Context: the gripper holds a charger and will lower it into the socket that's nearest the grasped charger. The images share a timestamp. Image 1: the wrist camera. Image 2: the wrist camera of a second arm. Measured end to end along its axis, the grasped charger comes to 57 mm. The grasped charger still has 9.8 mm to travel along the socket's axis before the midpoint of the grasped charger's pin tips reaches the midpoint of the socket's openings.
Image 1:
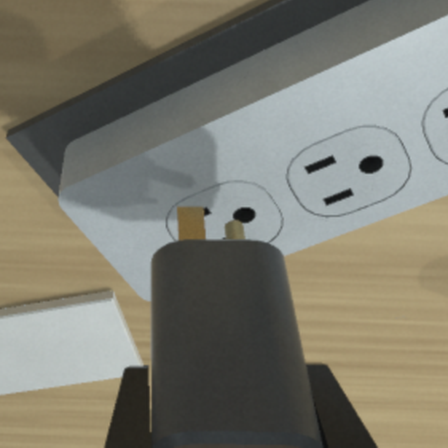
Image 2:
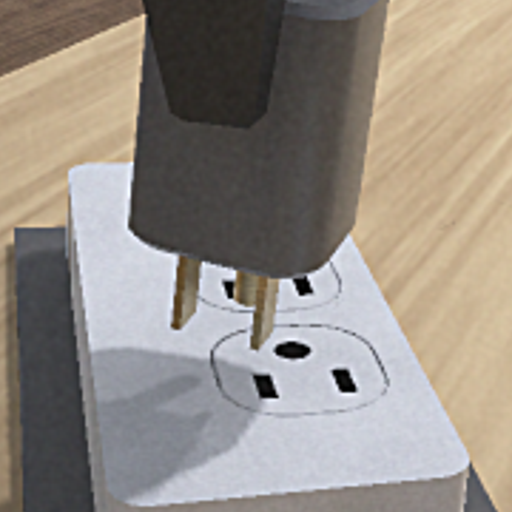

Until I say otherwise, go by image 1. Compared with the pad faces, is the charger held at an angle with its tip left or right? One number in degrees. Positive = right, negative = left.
2
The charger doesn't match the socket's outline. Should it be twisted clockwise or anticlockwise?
anticlockwise
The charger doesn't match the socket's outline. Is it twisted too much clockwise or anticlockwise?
clockwise
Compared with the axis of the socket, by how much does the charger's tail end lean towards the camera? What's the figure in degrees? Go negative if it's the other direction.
-4
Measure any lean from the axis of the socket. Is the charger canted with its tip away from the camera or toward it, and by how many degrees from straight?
Tip toward the camera, 4°
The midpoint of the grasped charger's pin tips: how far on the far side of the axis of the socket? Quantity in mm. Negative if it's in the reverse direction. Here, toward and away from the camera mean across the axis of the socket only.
-10
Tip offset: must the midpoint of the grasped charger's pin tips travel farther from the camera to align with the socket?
Yes
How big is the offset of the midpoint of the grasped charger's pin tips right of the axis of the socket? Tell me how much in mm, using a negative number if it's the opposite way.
-4
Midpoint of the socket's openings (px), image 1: (224, 223)
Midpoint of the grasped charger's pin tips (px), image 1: (209, 225)
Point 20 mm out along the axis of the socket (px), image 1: (234, 283)
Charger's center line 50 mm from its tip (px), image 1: (229, 436)
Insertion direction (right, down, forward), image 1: [0.00, -0.55, 0.84]
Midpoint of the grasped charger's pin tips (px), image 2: (234, 317)
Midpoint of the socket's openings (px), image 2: (299, 367)
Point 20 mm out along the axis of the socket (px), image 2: (306, 255)
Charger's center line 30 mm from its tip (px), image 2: (255, 143)
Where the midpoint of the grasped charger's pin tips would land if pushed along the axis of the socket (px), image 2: (231, 371)
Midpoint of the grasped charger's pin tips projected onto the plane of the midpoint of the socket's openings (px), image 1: (206, 197)
